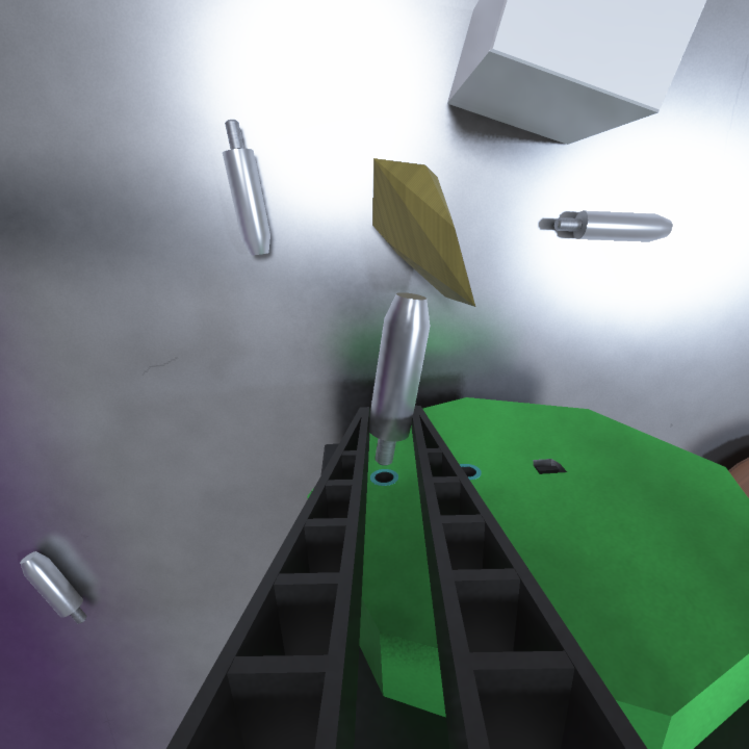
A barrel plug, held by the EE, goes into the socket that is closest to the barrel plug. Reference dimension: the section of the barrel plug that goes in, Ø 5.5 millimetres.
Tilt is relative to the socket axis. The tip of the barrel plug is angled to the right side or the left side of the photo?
It is angled to the left side.
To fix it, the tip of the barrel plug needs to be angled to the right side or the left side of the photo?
It needs to be angled to the right side.
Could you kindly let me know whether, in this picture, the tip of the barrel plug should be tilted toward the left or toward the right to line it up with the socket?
The tip should be tilted toward the right.
